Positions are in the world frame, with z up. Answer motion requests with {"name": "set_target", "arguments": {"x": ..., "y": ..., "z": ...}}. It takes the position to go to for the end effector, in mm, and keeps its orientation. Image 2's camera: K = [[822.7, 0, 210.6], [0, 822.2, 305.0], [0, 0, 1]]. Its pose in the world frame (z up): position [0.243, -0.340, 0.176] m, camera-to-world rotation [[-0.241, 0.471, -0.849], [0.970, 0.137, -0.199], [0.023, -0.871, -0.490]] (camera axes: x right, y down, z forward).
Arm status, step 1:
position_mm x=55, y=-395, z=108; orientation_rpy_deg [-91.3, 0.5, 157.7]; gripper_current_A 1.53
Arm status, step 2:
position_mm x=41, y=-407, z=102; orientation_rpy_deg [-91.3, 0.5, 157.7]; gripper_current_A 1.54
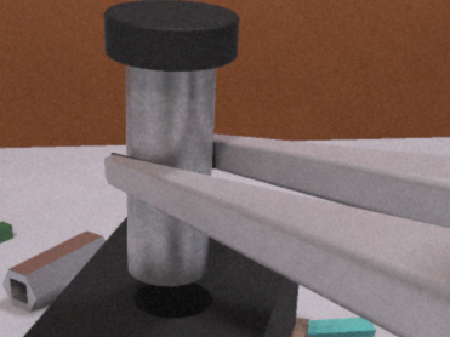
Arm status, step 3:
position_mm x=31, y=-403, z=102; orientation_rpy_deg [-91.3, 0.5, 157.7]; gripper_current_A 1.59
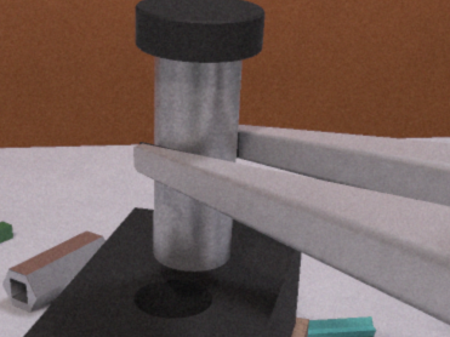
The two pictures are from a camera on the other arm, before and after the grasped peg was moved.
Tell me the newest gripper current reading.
1.59 A

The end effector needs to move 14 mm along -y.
{"name": "set_target", "arguments": {"x": 31, "y": -417, "z": 102}}

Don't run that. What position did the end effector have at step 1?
x=55, y=-395, z=108
